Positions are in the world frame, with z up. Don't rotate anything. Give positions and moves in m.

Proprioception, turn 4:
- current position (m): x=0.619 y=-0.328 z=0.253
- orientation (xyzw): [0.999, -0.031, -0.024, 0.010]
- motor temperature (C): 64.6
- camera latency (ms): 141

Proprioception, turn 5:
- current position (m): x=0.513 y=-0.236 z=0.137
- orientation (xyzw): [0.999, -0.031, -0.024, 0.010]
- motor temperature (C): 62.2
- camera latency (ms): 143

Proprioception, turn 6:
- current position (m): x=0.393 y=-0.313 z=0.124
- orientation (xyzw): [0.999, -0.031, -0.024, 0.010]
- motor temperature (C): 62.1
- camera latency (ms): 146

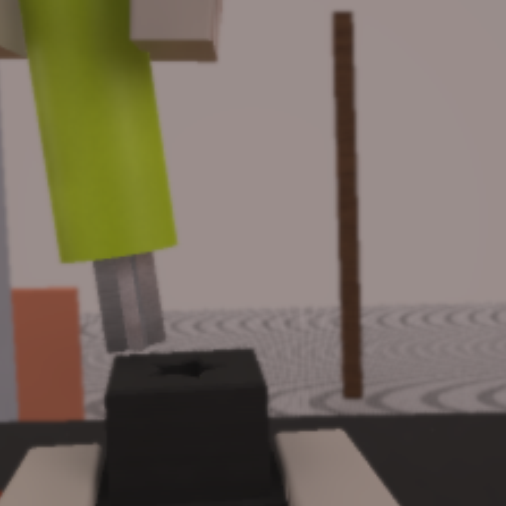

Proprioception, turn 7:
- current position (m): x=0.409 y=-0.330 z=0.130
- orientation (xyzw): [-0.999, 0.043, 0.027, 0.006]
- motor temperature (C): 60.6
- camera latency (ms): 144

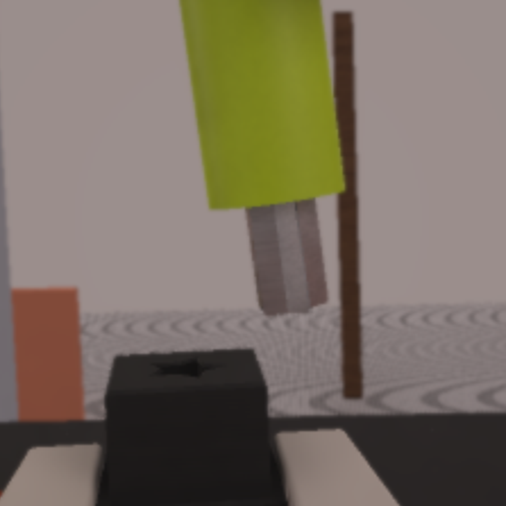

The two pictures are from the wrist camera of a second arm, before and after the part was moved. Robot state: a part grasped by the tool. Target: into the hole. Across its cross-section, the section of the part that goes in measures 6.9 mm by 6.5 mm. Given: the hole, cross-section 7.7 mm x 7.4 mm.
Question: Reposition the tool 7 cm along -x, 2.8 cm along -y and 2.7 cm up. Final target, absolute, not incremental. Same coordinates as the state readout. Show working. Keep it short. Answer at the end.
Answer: Now at x=0.409 y=-0.330 z=0.130
Move by x=-0.070 y=-0.028 z=0.027
x: 0.409 - 0.070 = 0.339
y: -0.330 - 0.028 = -0.358
z: 0.130 + 0.027 = 0.157
Final answer: x=0.339 y=-0.358 z=0.157
